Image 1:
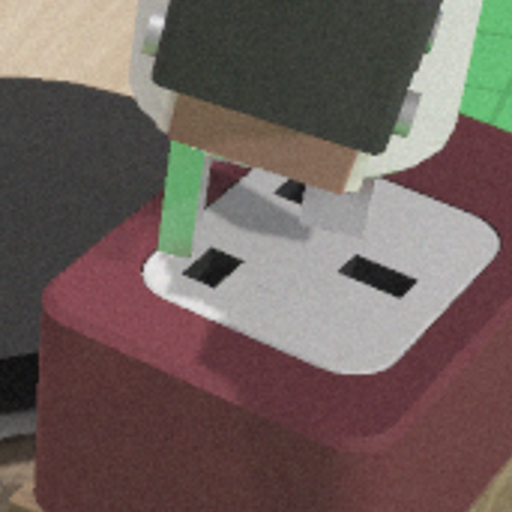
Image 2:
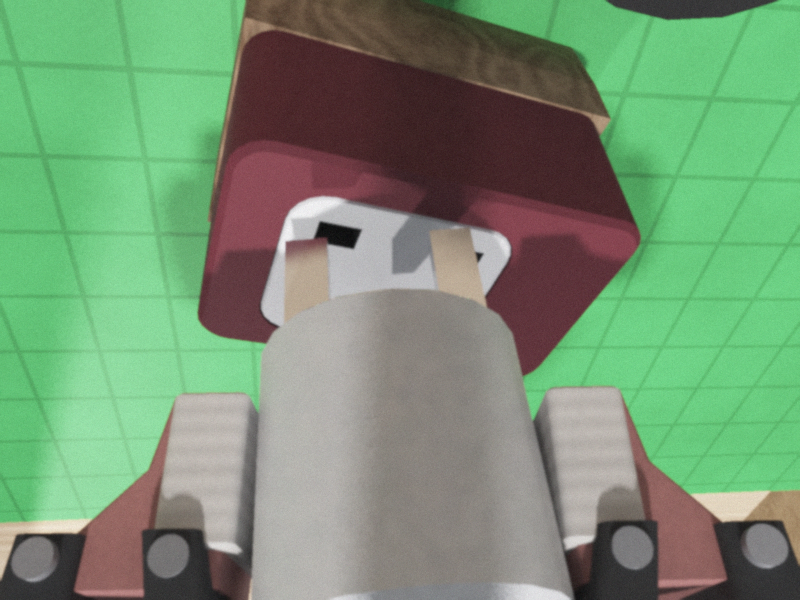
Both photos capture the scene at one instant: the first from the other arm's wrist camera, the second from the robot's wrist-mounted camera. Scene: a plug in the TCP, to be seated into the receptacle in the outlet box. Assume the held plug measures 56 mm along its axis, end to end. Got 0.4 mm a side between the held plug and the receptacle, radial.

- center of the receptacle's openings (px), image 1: [324, 253]
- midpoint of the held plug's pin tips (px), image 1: [273, 211]
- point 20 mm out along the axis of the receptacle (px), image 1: [343, 117]
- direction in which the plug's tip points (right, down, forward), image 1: [-0.10, 0.79, 0.60]
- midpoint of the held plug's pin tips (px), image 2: [380, 279]
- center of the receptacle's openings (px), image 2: [382, 283]
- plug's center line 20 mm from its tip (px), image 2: [390, 382]
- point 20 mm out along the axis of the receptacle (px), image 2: [390, 377]
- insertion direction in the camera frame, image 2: [-0.07, -0.76, 0.64]
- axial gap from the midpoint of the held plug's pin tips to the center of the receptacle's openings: 5 mm
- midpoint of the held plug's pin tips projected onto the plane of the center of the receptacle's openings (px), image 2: [378, 257]
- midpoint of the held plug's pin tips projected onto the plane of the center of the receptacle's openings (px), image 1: [269, 246]

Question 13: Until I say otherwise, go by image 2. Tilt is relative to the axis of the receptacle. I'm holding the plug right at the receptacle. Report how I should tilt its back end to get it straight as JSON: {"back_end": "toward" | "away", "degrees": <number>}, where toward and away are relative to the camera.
{"back_end": "toward", "degrees": 2}

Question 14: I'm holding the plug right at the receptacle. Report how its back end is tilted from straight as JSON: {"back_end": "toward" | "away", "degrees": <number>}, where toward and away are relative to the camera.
{"back_end": "away", "degrees": 2}

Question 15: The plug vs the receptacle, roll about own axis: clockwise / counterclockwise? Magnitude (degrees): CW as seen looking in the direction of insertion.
20° counterclockwise

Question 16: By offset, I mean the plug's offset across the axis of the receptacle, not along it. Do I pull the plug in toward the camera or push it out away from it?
Push it out away from the camera, 7 mm.

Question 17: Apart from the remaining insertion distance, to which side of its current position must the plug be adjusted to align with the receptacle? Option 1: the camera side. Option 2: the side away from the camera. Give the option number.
2

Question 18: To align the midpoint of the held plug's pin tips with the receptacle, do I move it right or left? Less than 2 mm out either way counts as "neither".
neither

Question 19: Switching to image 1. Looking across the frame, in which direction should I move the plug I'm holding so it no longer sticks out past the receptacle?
To the right.

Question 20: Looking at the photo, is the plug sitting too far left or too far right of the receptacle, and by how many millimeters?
Too far left, 7 mm
